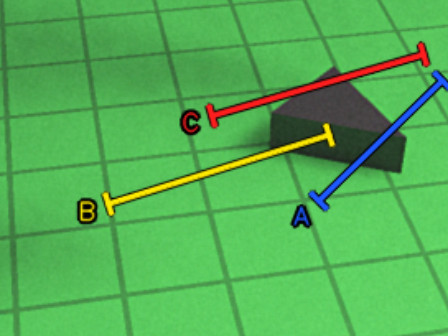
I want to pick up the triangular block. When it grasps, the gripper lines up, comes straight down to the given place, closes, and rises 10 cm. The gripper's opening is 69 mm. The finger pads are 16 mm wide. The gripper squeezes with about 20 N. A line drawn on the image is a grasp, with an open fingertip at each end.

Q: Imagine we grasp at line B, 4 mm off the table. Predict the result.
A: A finger hits the triangular block on the way in.
